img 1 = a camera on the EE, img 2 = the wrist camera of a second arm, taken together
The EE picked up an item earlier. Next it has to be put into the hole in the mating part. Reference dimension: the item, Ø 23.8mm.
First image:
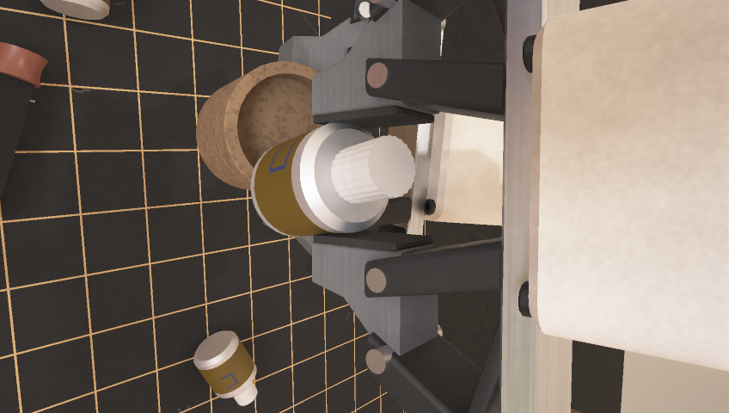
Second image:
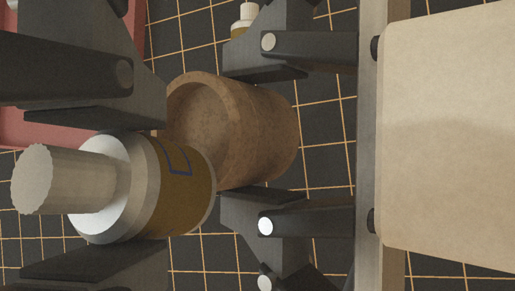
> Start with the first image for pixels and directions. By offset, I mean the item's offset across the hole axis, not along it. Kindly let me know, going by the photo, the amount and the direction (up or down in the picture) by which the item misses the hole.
Down, 15.4 mm
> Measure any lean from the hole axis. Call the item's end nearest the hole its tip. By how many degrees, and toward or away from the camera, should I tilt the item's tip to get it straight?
7 degrees, away from the camera.
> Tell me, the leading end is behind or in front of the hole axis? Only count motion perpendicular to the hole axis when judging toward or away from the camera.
In front
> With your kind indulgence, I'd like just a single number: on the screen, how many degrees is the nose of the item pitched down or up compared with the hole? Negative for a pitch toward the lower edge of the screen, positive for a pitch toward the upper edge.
-9°
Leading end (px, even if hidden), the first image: (291,190)
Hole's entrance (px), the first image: (292,129)
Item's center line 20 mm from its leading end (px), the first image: (335,179)
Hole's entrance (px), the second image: (190,132)
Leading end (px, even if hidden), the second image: (184,189)
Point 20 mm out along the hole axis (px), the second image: (126,130)
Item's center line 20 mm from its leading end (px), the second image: (124,185)
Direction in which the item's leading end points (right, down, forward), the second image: [0.45, 0.18, 0.87]
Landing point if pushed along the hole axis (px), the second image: (190,188)
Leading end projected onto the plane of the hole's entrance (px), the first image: (287,189)
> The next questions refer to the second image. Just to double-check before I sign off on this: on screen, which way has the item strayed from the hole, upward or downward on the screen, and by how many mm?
Downward, 15.5 mm
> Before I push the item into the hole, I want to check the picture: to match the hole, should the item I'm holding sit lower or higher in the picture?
higher
